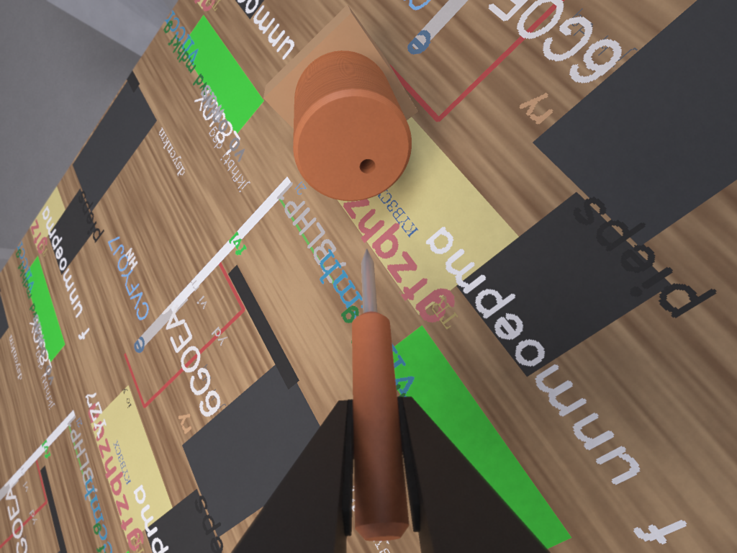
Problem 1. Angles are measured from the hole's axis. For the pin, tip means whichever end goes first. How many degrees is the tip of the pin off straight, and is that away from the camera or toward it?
2°, toward the camera
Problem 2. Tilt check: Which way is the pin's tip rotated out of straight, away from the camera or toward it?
The tip is rotated 2° toward the camera.
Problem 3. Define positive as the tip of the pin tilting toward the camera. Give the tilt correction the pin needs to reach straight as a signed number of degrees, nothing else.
-2
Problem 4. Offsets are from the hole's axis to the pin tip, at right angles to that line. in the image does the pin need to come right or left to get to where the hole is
right
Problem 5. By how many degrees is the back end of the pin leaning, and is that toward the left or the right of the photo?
5°, toward the left.
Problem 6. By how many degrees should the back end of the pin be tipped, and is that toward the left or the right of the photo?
5°, toward the right.
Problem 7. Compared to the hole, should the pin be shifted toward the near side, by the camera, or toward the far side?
Toward the near side, 26.5 mm.
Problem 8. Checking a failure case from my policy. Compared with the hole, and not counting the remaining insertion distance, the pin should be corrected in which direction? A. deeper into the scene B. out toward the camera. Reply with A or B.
B
